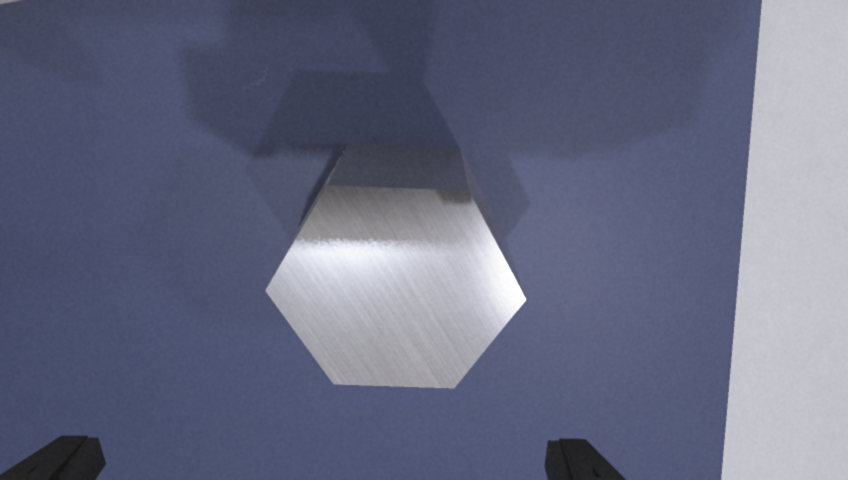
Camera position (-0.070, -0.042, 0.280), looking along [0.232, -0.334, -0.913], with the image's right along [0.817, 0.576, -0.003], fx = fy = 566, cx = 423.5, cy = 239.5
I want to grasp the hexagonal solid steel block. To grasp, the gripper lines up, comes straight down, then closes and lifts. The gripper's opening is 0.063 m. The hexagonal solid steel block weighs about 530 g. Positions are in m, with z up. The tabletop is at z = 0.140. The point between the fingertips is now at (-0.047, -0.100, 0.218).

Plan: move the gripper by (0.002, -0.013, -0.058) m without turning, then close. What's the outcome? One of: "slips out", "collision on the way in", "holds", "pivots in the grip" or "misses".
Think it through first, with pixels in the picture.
Open fingertips: (215, 308) and (472, 309)
Their height above the table: 0.020 m
Way in: a finger hits the hexagonal solid steel block at (483, 330).
Answer: collision on the way in

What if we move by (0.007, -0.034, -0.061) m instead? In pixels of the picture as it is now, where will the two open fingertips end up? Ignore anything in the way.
(199, 369) and (438, 371)
